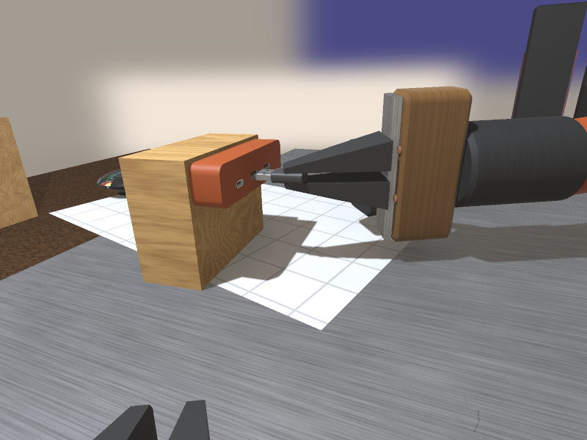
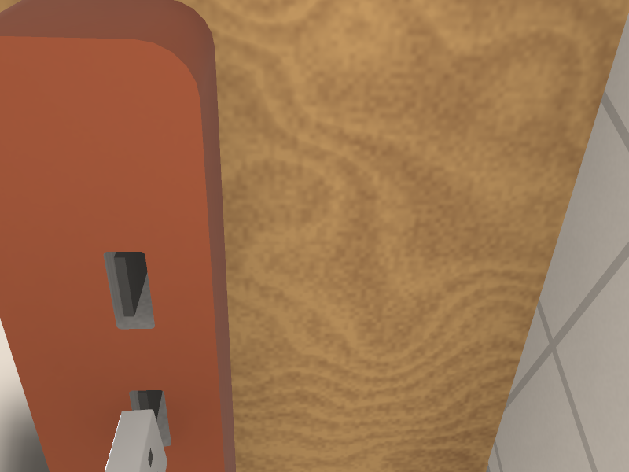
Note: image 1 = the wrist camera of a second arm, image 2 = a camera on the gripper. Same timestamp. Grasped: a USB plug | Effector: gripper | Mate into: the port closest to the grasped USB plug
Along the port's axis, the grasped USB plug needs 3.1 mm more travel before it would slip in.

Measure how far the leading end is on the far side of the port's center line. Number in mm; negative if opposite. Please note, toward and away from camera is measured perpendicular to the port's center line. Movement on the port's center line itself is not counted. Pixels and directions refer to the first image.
0
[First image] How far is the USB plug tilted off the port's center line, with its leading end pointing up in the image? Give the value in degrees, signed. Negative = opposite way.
-0.8
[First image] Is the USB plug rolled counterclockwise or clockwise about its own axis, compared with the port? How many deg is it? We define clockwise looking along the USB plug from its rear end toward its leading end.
Counterclockwise, 4.2 degrees
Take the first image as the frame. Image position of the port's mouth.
[254, 174]
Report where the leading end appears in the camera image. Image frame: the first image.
[258, 174]
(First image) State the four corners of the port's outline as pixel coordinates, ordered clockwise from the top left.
[250, 173], [257, 169], [258, 175], [251, 180]
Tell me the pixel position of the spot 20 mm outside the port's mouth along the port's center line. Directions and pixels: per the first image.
[281, 176]
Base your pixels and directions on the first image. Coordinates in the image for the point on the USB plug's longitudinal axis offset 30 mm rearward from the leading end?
[299, 176]
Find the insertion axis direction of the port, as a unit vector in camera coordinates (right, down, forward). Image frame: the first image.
[-0.96, -0.09, 0.28]
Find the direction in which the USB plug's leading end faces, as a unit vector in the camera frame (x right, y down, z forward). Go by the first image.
[-0.95, -0.08, 0.30]
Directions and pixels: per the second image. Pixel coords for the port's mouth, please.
[150, 419]
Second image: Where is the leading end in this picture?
[145, 436]
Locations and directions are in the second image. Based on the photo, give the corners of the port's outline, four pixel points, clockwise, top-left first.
[128, 390], [163, 389], [171, 446], [138, 447]
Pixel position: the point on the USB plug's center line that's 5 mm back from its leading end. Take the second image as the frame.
[138, 466]
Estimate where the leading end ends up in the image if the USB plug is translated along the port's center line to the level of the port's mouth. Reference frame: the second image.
[149, 419]
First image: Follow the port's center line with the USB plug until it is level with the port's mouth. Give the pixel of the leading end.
[254, 174]
